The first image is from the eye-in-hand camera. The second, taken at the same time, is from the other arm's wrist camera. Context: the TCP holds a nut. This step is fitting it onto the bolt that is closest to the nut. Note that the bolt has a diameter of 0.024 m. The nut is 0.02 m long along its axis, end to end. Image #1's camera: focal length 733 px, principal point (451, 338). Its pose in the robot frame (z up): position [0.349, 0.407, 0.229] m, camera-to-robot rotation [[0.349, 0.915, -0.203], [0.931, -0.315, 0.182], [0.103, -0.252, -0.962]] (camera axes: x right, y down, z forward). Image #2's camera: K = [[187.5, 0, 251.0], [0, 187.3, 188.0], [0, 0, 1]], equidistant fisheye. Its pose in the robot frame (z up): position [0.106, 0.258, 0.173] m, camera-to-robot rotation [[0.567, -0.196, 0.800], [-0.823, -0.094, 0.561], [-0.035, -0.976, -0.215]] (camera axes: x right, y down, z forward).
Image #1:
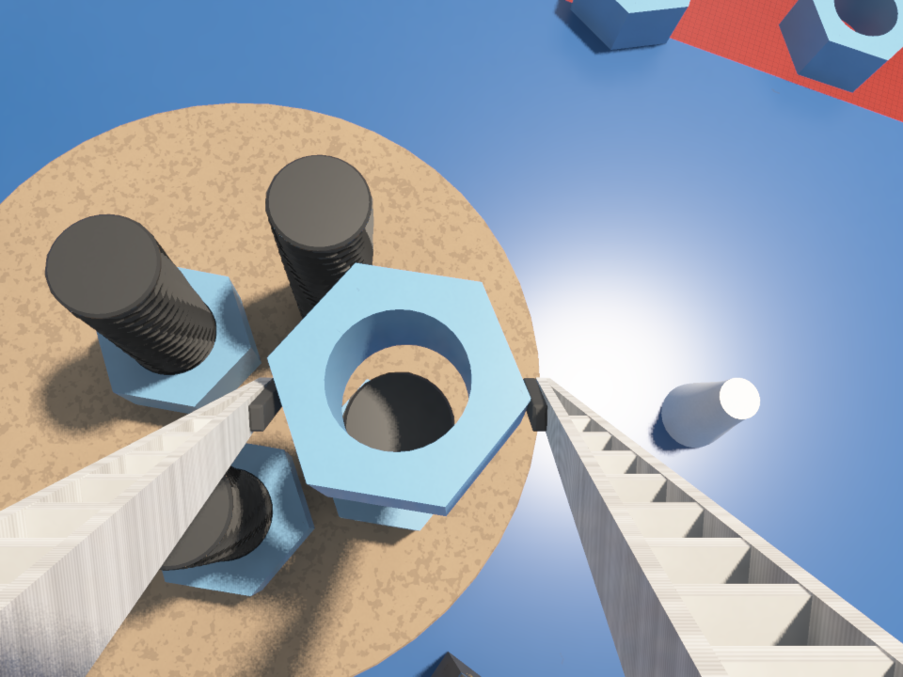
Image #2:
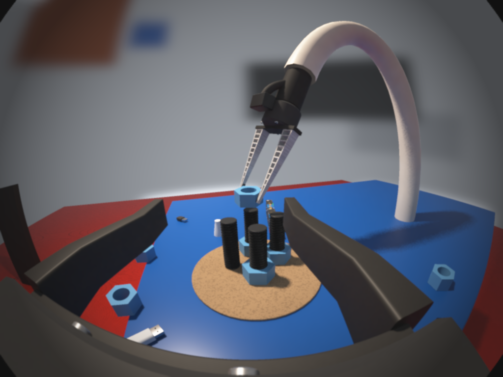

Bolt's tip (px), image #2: (250, 209)
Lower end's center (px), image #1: (405, 405)
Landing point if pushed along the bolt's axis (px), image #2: (249, 209)
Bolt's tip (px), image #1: (399, 426)
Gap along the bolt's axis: 1.09 cm
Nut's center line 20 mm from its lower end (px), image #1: (398, 379)
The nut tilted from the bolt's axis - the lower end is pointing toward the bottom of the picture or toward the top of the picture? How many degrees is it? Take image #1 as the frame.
Down, 3°
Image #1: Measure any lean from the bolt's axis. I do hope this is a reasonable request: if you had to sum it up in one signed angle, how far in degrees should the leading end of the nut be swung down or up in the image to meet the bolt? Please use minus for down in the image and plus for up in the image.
+3°
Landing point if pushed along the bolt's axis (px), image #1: (403, 414)
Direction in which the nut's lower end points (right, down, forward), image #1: [0.00, 0.31, 0.95]
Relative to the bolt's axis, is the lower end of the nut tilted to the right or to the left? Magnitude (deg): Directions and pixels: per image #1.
Right, 6°
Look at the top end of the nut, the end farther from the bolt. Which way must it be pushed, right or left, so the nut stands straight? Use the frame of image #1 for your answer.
Right
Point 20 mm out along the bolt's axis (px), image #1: (403, 410)
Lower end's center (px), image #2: (248, 202)
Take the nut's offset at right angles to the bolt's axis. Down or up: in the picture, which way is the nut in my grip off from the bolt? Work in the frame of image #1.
up
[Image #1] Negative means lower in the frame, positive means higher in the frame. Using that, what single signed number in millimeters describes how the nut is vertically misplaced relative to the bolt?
+2.4 mm
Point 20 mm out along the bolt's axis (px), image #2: (250, 196)
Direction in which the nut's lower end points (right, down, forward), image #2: [0.02, 0.95, 0.33]
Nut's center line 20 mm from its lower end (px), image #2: (248, 190)
